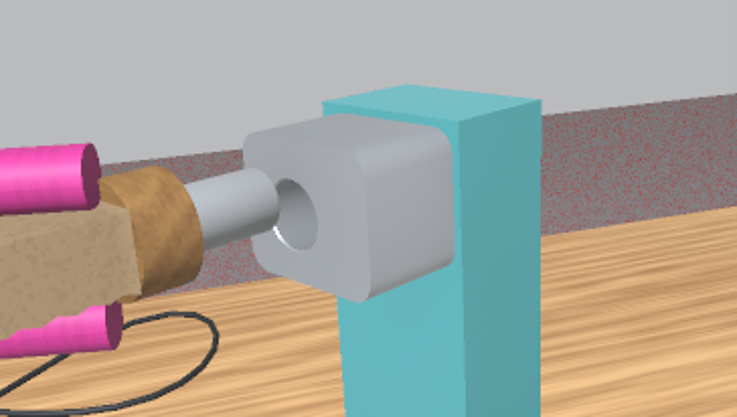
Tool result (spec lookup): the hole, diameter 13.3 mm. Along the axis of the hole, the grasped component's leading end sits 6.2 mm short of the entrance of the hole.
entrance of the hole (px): (292, 216)
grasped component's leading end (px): (260, 199)
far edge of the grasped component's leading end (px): (243, 204)
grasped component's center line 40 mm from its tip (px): (42, 261)
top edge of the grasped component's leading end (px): (251, 169)
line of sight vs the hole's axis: 54°
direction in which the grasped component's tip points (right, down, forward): [0.69, -0.26, 0.68]
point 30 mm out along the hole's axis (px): (147, 261)
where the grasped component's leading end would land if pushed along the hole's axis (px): (287, 191)
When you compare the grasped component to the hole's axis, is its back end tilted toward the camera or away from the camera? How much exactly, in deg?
0°
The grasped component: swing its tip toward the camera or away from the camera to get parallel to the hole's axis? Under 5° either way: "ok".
ok
